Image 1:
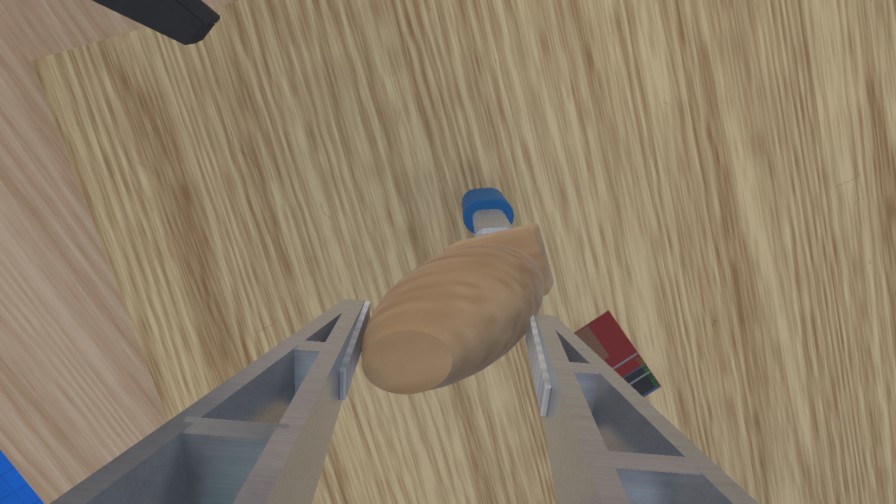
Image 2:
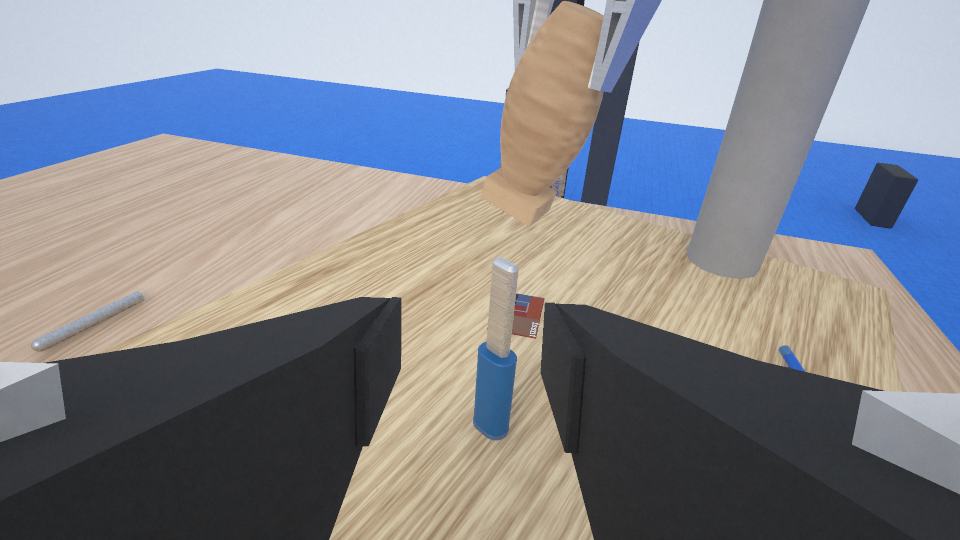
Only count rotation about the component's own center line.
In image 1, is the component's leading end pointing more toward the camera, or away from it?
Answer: Away

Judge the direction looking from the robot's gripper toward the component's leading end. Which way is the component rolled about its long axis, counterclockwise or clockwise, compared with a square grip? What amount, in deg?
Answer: Counterclockwise, 21 deg

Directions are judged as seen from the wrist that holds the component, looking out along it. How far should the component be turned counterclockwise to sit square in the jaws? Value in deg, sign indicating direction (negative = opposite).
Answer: -21

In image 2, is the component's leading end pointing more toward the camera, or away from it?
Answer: Away

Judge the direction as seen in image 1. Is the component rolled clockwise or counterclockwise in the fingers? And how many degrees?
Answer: Counterclockwise, 21 deg

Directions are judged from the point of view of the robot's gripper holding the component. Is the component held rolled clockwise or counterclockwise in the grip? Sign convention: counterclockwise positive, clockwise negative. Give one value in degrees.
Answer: 21
